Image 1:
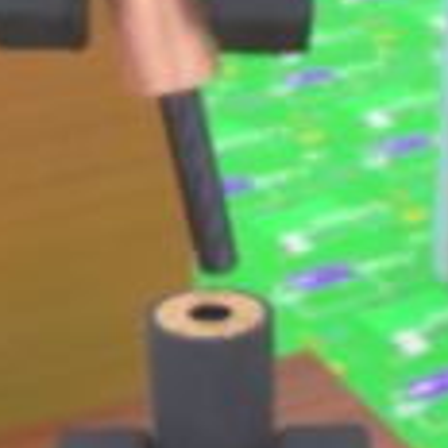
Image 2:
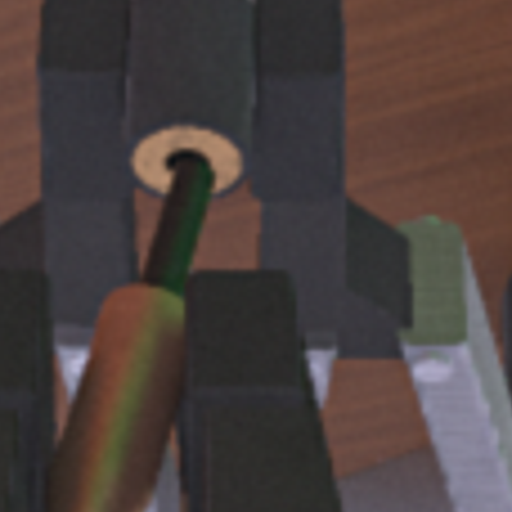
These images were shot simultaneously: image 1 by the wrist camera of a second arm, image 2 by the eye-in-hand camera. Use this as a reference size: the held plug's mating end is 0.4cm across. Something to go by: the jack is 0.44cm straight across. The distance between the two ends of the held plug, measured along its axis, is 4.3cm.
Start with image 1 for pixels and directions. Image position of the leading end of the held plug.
[220, 271]

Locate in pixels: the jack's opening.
[210, 313]

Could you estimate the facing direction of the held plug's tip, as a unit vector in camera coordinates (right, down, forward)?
[0.20, 0.87, 0.45]

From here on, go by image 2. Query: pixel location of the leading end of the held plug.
[196, 169]

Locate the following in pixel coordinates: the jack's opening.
[187, 162]

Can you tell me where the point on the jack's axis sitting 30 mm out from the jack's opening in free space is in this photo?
[177, 438]

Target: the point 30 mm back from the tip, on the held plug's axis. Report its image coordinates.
[118, 429]

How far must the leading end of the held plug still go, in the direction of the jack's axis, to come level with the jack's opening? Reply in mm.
3.0 mm

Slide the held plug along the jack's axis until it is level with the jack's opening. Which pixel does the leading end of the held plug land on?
[197, 144]

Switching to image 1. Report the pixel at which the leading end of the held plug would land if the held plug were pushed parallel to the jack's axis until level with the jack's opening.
[221, 300]

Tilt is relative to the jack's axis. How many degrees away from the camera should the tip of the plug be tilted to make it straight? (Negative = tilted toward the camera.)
5°

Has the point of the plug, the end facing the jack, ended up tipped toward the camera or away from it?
Toward the camera

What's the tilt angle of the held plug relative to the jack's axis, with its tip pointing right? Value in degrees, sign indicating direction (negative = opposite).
+11

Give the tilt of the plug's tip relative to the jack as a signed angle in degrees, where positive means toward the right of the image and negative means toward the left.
+11°

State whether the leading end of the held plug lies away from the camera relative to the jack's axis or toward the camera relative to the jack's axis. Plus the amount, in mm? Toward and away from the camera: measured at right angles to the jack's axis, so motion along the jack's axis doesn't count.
away, 2.7 mm

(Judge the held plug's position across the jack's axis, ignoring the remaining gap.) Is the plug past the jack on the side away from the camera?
Yes

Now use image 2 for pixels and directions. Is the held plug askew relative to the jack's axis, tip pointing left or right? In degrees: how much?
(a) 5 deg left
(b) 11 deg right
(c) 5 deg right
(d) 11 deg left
b

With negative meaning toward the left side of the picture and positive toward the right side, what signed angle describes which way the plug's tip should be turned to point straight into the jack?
-11°

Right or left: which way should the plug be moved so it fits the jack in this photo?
left

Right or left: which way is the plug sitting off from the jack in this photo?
right
